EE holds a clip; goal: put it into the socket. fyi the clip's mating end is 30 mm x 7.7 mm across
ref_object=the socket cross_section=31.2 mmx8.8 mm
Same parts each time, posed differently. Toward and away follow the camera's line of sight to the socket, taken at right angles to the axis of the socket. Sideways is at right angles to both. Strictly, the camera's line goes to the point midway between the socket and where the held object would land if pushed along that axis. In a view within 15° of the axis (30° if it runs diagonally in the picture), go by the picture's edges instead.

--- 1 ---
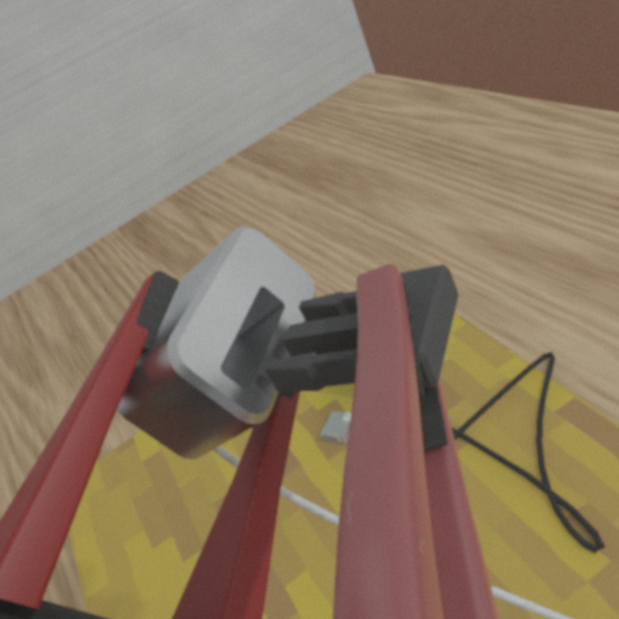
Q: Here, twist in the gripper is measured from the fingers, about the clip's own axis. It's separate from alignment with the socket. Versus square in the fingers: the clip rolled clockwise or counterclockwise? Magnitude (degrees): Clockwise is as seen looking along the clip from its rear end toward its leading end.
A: 5° clockwise

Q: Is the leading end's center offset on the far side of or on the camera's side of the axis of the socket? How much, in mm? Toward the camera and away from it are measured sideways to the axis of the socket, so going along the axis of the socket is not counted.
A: 3.8 mm to the far side

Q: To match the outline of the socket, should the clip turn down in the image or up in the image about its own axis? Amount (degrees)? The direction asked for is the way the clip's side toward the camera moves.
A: 5° down

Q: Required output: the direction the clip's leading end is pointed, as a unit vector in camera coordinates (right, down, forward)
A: [-0.88, 0.16, 0.45]

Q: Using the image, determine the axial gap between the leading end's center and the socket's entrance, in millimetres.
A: 4.5

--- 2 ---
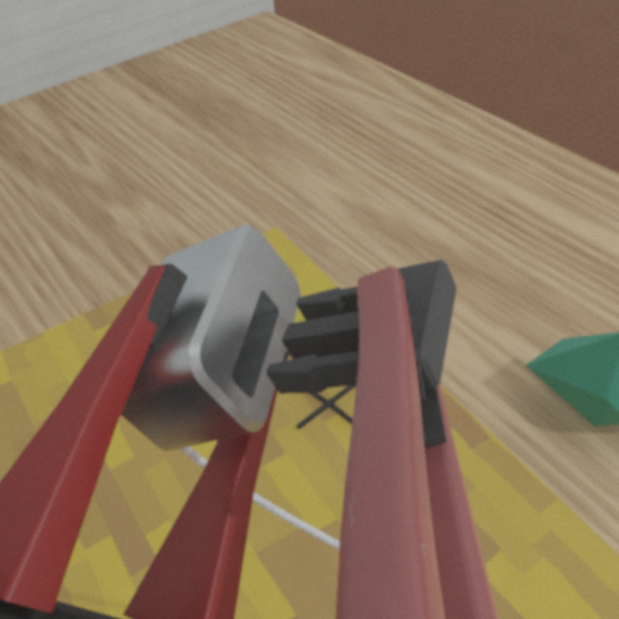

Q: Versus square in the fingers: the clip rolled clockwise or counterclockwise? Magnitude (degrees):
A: 0°

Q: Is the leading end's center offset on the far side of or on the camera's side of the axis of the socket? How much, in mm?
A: 1.0 mm to the far side

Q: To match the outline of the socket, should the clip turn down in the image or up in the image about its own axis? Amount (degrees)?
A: 4° down

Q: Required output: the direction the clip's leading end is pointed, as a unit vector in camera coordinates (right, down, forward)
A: [-0.88, 0.16, 0.45]

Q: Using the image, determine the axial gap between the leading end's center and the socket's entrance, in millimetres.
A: 8.5

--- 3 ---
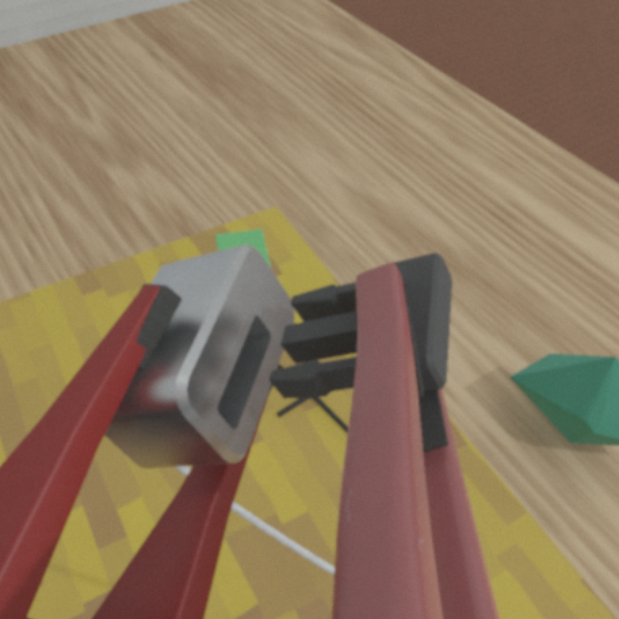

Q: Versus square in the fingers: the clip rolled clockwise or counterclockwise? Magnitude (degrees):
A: 7° counterclockwise

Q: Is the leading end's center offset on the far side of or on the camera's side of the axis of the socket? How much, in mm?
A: 2.9 mm to the far side

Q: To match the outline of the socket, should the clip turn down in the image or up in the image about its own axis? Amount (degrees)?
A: 3° up

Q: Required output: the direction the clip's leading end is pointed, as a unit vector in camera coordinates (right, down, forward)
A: [-0.89, 0.19, 0.42]

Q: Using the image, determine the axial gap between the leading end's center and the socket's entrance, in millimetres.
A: 11.4

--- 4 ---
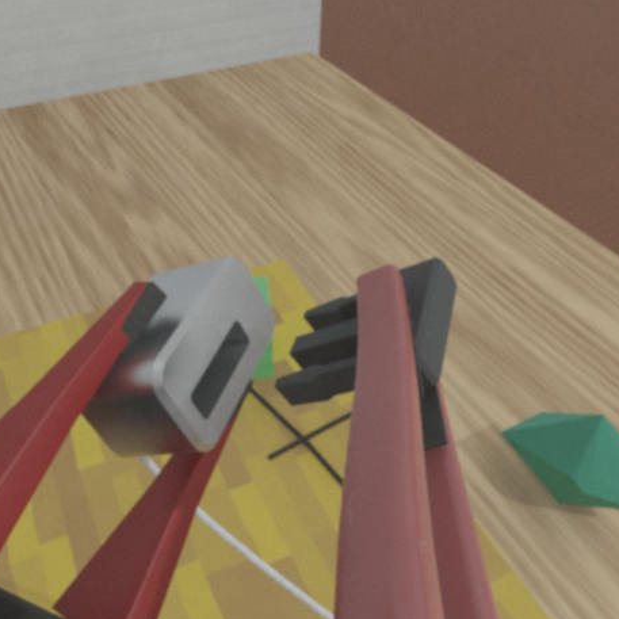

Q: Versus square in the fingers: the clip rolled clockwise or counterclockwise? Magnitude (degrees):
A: 0°

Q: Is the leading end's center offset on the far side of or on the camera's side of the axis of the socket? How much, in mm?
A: 0.5 mm to the far side

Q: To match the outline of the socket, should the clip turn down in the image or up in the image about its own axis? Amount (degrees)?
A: 3° up

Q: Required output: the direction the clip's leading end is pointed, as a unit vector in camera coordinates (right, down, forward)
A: [-0.80, 0.27, 0.53]

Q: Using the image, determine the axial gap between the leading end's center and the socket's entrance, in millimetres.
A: 23.6

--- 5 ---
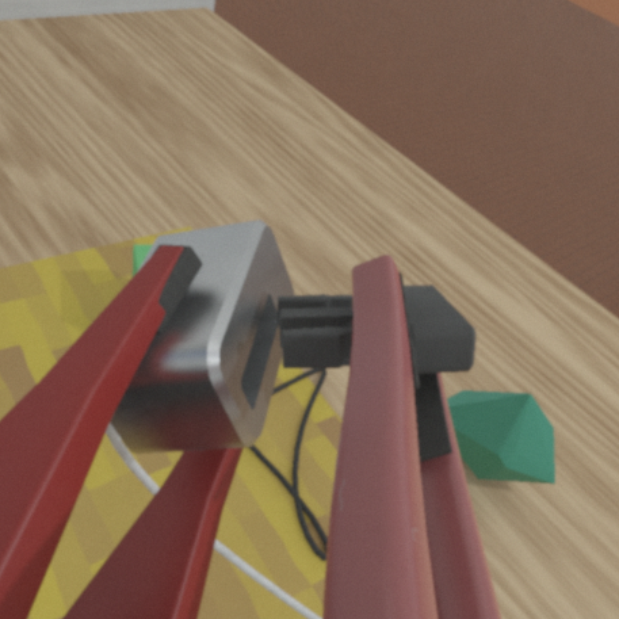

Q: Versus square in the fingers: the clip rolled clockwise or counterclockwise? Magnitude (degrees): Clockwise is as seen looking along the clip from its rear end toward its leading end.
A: 16° clockwise

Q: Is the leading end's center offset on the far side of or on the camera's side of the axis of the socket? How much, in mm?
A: 3.3 mm to the camera's side

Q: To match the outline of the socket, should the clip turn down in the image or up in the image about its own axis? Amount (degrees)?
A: 21° down

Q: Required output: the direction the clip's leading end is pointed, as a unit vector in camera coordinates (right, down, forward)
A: [-0.99, 0.03, -0.11]

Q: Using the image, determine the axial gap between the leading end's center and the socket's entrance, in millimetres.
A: 6.1

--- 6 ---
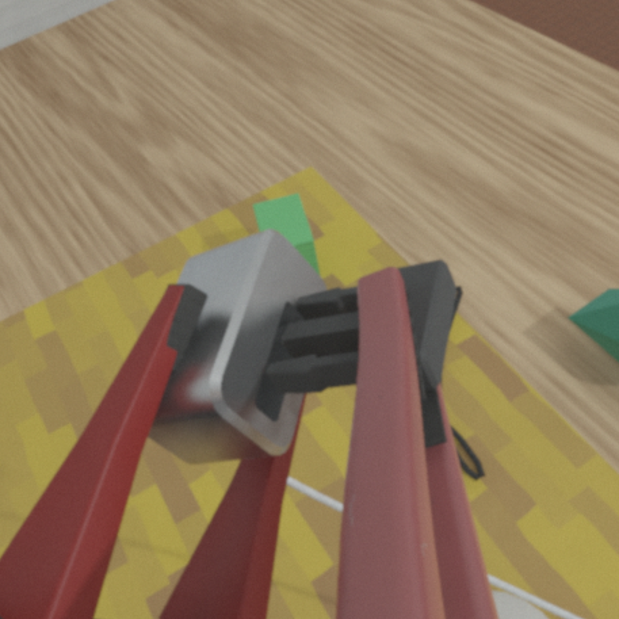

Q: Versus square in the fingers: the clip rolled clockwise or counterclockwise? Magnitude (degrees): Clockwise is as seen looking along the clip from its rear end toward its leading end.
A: 0°

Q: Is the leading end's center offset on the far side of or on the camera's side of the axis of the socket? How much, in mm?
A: 3.2 mm to the far side

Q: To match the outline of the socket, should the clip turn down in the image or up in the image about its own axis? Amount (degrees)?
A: 10° down

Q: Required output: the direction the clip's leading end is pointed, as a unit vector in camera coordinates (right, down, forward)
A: [-0.88, 0.16, 0.45]

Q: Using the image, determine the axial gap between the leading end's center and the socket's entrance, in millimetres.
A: 1.1

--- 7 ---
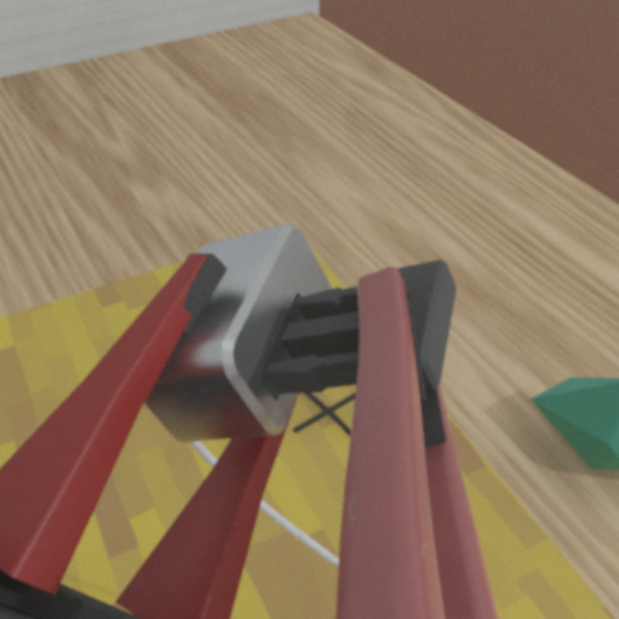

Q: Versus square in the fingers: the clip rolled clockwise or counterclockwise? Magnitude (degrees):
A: 0°

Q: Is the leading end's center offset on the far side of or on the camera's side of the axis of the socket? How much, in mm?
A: 0.0 mm

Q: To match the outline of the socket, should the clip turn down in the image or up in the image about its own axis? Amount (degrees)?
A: 0°

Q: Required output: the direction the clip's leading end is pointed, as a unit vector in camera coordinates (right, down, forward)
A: [-0.88, 0.16, 0.45]

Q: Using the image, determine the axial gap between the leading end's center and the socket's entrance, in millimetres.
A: 0.7

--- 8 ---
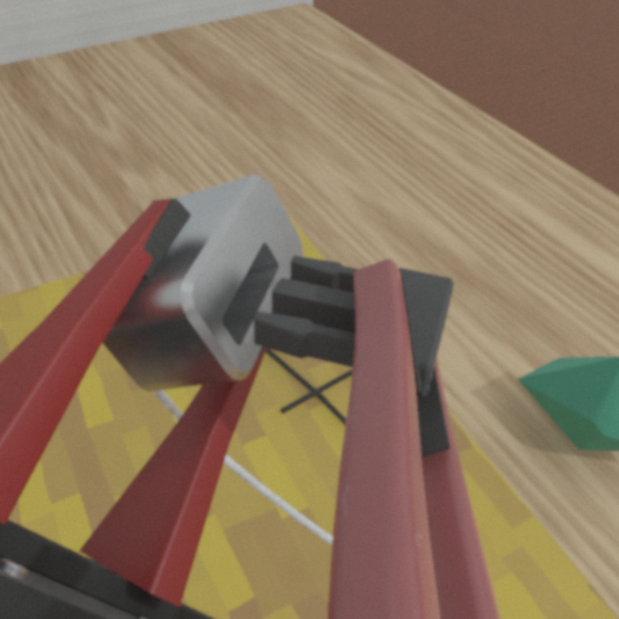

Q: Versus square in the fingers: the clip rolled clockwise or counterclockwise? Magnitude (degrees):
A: 7° clockwise

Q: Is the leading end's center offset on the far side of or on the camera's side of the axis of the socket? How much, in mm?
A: 3.7 mm to the camera's side

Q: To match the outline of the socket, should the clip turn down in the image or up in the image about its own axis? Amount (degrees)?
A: 7° down

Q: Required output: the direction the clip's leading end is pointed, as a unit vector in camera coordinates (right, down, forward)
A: [-0.96, -0.21, 0.20]

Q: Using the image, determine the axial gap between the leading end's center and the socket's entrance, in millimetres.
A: 8.3
